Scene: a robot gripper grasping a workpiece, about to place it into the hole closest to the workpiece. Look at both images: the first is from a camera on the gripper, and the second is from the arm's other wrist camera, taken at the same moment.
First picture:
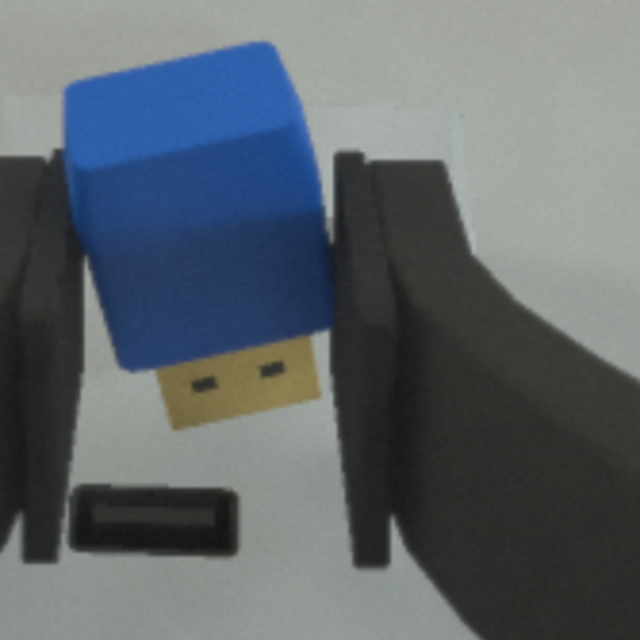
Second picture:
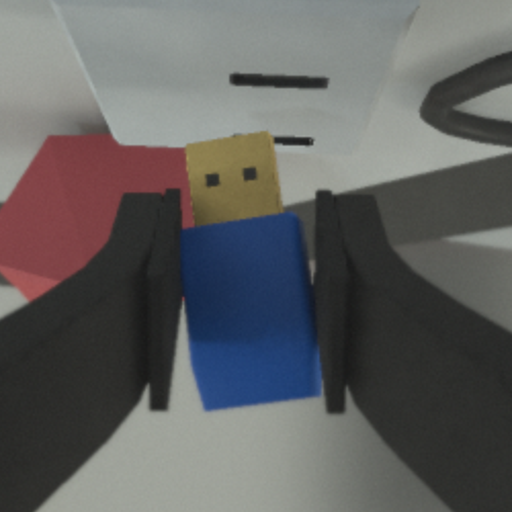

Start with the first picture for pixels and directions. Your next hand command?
Tilt the workpiece's tail end 10 degrees right, pivoting on its leading end. Turn it 10 degrees clockwise, as seen from its tail end. Shift the workpiece 6.1 mm left and 8.1 mm towards the camera. Then guide it straight in.
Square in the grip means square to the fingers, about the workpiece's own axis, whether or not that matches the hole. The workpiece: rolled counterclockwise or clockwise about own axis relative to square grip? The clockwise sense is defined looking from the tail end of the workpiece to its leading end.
Counterclockwise
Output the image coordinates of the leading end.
[242, 392]
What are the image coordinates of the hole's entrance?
[154, 520]
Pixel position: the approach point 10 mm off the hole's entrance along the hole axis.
[157, 455]
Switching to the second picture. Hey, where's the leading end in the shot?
[229, 140]
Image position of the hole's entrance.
[278, 81]
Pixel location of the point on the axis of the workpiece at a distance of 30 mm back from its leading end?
[257, 358]
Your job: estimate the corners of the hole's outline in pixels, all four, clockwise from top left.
[233, 74], [325, 78], [323, 88], [233, 84]
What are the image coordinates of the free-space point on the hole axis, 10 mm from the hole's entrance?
[276, 153]
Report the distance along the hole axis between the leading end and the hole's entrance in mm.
6.7 mm
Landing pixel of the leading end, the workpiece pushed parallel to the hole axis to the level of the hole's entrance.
[231, 94]
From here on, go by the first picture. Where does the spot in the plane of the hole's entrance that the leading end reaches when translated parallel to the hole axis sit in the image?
[237, 436]
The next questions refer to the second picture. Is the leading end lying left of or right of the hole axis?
Left
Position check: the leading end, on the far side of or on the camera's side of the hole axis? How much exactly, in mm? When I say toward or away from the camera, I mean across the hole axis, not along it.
Far side, 7.7 mm
